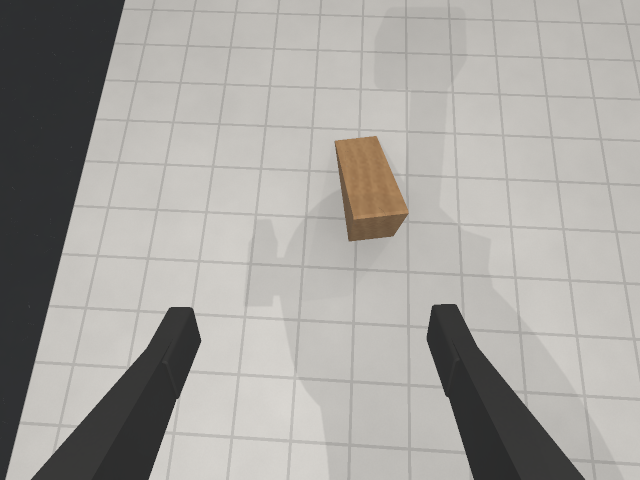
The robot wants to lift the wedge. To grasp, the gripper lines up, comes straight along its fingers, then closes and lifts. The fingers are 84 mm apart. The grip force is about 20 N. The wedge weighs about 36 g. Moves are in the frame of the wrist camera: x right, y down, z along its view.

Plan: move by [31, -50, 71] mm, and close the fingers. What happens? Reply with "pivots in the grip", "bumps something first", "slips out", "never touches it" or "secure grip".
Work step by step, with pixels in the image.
Open fingertips: [296, 206] and [446, 204]
Their height above the table: 47 mm
Way in: clear.
The fingers overlap it by 6 mm from their tips.
Width at the pads: 30 mm
Once gripped, the pads press on it head-on.
Weight: about 36 g
Center of mass: [367, 193]
The pads can hold that.
Answer: secure grip

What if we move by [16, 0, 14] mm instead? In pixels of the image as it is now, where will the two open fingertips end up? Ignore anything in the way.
[250, 316] and [459, 314]

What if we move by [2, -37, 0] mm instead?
[204, 222] and [435, 219]
